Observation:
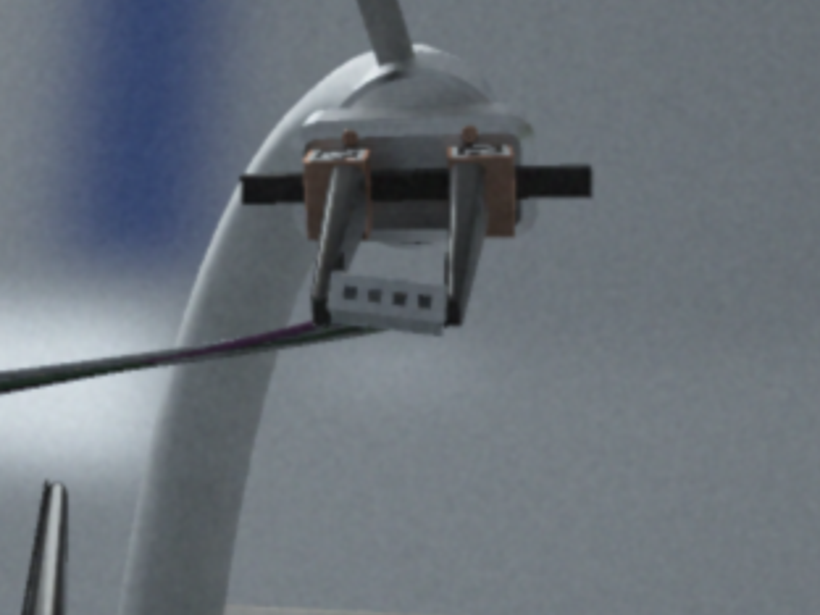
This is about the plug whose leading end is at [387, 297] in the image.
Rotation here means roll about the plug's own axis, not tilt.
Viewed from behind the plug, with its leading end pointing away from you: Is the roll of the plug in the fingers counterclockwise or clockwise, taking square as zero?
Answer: counterclockwise
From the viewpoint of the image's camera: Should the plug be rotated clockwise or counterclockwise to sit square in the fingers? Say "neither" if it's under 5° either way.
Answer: counterclockwise
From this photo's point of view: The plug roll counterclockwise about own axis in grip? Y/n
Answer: no
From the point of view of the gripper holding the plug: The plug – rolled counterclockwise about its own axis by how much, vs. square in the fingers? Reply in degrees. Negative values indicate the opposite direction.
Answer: 6.9
